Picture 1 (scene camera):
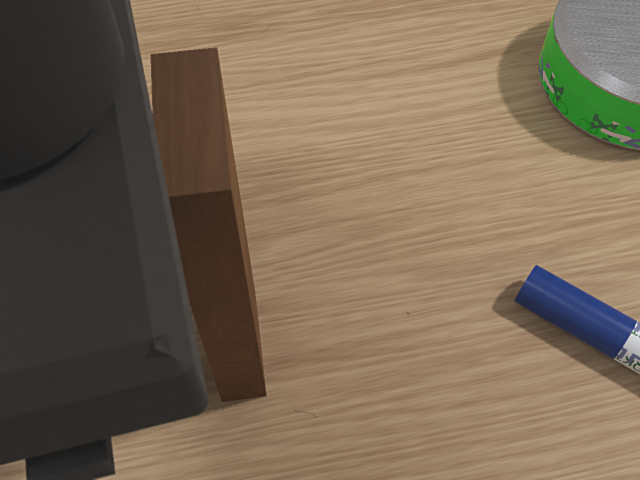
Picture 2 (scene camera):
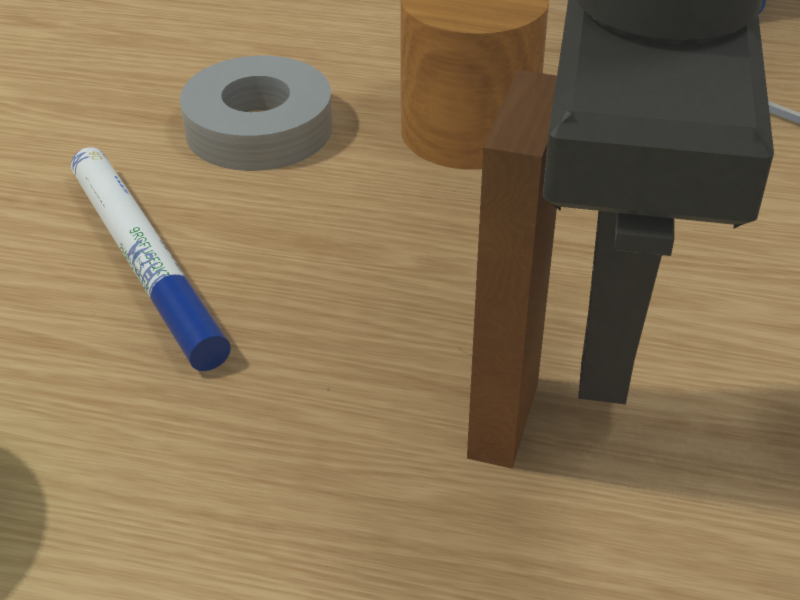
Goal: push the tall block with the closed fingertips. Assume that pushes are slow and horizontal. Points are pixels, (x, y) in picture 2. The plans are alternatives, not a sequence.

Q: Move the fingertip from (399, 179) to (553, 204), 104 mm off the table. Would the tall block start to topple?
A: Yes.

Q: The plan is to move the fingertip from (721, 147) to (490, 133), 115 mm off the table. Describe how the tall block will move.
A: It starts to tip over.
